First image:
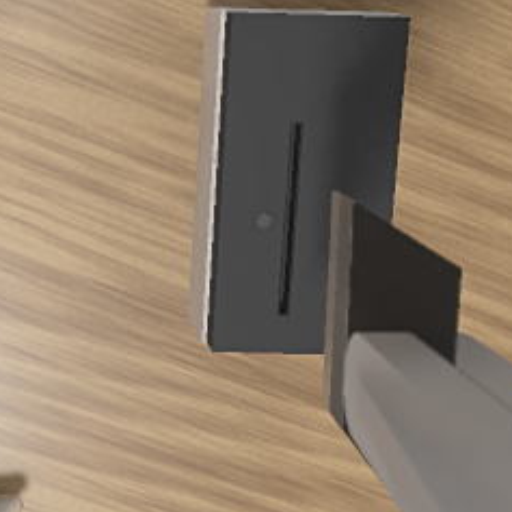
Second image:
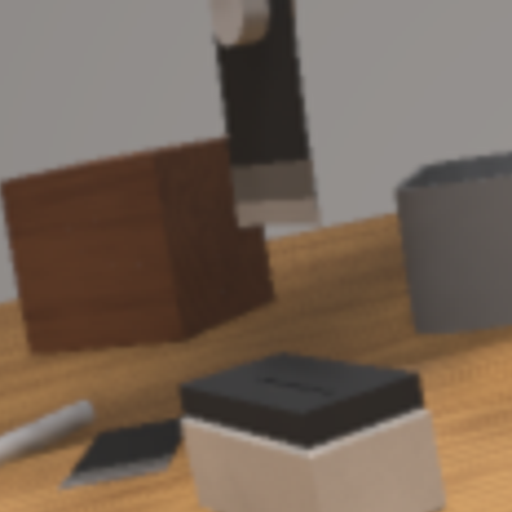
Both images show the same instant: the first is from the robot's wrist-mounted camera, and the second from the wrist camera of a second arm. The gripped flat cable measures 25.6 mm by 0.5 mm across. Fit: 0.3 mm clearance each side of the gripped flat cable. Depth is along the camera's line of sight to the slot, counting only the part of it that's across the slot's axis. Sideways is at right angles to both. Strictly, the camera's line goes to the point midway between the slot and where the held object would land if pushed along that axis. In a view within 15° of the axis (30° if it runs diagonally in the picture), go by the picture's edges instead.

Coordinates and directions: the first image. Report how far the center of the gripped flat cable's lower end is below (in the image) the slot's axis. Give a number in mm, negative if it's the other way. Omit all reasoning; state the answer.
+5
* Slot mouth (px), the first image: [290, 220]
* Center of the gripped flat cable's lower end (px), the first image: [329, 298]
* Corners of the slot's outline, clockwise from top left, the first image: [292, 124], [301, 124], [287, 314], [279, 314]
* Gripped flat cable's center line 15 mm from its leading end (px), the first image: [360, 328]
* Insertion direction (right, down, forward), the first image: [0.00, -0.22, 0.98]
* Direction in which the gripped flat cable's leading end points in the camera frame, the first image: [0.00, -0.22, 0.98]
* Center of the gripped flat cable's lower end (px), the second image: [277, 224]
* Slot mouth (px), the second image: [292, 385]
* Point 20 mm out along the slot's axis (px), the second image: [272, 268]
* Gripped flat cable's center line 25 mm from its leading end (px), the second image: [257, 71]
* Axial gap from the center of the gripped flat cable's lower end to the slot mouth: 27 mm
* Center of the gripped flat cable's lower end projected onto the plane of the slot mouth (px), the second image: [305, 388]
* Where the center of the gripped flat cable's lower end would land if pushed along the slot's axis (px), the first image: [285, 254]
